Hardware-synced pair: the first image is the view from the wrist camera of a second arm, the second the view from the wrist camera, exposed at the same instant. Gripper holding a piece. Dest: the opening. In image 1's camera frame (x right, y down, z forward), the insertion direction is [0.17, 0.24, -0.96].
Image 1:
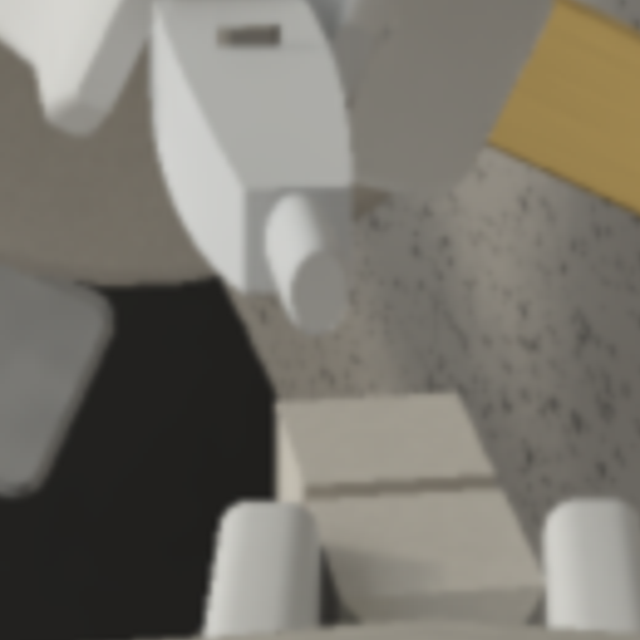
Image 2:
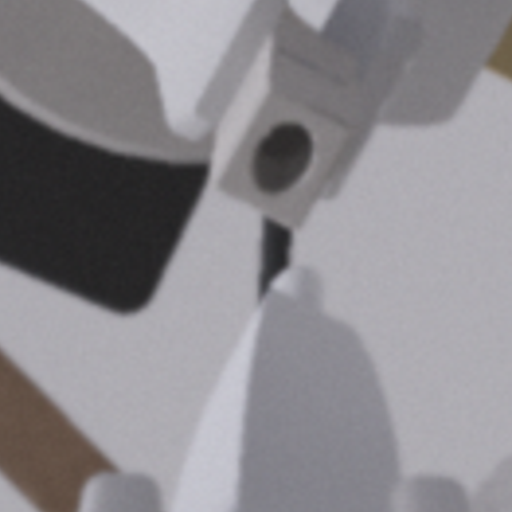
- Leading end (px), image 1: (318, 292)
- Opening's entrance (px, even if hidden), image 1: (366, 498)
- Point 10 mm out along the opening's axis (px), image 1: (338, 420)
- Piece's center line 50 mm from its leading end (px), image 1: (226, 63)
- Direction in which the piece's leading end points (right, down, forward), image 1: [0.17, 0.24, -0.96]
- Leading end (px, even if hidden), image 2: (293, 296)
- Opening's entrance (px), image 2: (283, 158)
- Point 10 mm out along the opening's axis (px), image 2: (280, 198)
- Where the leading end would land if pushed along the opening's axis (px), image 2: (300, 167)
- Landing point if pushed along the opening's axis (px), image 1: (399, 497)
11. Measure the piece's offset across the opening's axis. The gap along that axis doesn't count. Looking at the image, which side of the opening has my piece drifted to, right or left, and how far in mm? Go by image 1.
Right, 1.4 mm
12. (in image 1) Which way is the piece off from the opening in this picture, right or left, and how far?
Right, 1.4 mm
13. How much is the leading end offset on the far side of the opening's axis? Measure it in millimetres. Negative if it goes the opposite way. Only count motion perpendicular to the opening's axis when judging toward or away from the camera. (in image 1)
0.5
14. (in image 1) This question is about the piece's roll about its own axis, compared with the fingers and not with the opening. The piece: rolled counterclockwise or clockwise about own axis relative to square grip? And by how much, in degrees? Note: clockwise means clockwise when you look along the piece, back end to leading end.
Clockwise, 27°
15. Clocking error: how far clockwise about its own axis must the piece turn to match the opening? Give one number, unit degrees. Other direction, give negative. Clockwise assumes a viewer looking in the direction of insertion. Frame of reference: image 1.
1
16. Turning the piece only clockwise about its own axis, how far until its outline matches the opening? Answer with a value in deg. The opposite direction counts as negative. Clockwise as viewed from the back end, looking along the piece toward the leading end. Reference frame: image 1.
1
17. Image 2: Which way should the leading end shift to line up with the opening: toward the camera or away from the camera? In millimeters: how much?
Toward, 0.6 mm
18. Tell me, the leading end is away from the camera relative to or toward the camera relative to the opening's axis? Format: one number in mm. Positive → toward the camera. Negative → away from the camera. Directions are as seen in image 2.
-0.6
